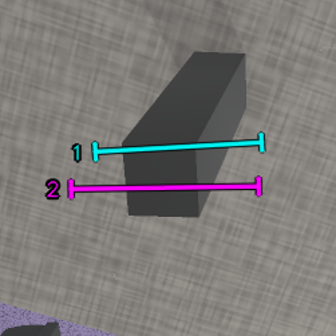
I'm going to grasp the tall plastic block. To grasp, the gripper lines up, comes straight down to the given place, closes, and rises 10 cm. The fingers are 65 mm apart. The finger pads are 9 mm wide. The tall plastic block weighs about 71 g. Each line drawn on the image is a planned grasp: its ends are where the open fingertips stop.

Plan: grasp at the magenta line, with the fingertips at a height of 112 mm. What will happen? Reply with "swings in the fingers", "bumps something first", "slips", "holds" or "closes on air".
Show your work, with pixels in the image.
Open fingertips: (71, 189) and (258, 186)
Way in: clear.
Between the pads: nothing. They close 3 mm short of it.
Answer: closes on air
